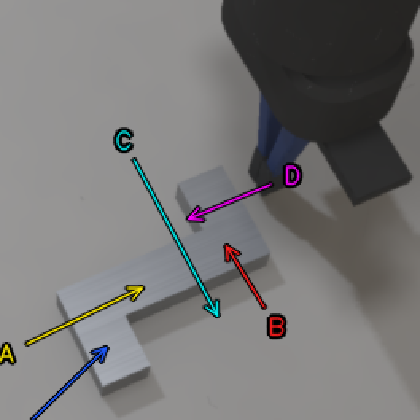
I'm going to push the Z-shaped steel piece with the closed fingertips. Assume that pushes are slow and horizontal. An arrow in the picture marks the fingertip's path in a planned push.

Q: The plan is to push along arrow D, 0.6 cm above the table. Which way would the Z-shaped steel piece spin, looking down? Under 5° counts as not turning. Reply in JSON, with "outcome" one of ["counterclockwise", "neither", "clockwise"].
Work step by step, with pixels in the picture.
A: The push goes from (270, 184) to (188, 218).
In the picture, it goes mostly left.
The center of mass is at (163, 278).
The push's line passes above the center of mass.
Pushing left, above the center of mass, turns it counterclockwise.
Answer: {"outcome": "counterclockwise"}
